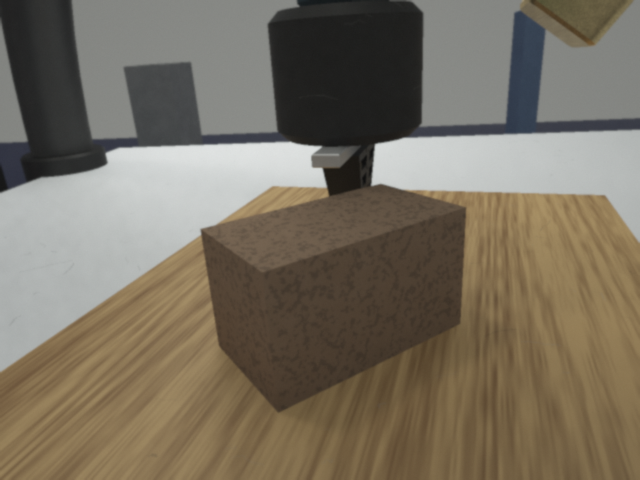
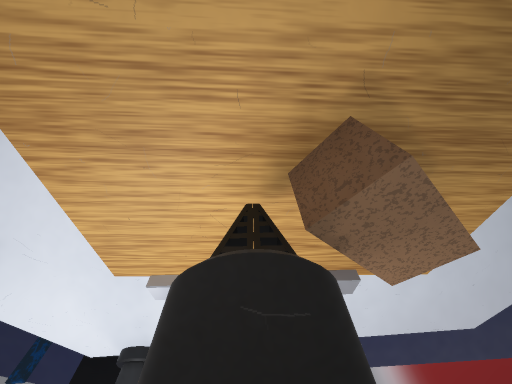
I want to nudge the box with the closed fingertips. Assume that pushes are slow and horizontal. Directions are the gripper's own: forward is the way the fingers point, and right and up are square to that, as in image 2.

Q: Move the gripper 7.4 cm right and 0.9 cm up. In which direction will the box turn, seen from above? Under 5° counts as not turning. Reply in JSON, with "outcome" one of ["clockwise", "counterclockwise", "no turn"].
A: {"outcome": "clockwise"}

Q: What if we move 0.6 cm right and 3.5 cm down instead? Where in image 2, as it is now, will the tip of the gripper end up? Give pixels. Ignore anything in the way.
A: [261, 243]

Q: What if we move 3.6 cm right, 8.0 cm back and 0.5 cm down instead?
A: [351, 364]
